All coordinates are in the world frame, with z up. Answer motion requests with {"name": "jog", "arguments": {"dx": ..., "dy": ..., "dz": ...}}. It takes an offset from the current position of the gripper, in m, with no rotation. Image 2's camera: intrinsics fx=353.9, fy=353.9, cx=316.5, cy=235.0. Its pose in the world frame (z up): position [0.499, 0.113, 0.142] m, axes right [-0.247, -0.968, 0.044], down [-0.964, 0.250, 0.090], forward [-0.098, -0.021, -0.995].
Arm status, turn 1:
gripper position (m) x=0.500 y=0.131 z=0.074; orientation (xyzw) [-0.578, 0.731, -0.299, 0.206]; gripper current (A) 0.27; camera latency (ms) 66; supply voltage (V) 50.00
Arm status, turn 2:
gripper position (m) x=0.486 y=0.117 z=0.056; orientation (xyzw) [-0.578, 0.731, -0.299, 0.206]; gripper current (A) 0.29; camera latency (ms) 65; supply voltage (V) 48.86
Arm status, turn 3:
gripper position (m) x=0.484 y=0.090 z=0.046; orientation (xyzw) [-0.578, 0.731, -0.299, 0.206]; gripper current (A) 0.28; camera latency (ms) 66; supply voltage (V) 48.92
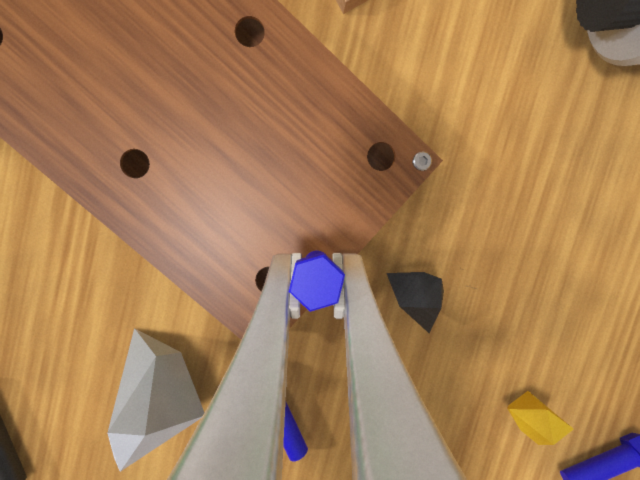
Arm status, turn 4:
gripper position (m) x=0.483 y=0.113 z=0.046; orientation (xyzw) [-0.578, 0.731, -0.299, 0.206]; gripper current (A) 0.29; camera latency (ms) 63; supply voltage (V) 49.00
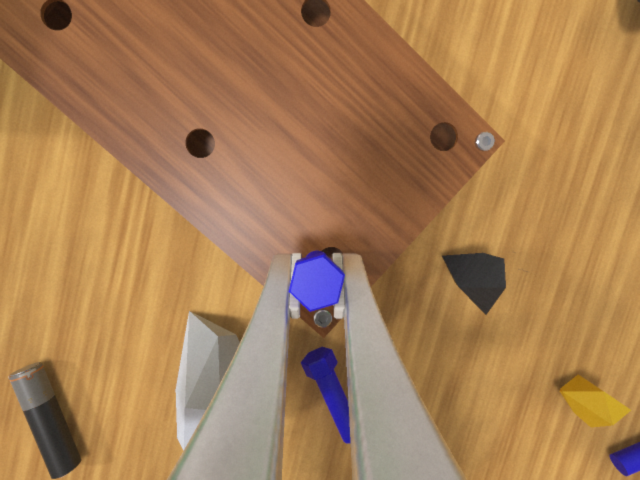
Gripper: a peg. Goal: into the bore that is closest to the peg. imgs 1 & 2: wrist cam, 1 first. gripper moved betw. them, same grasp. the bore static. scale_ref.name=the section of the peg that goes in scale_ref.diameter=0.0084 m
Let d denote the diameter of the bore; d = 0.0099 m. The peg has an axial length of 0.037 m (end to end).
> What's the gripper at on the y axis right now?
0.113
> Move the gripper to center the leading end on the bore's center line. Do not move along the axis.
{"name": "jog", "arguments": {"dx": -0.002, "dy": -0.005, "dz": 0.000}}
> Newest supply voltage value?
49.00 V
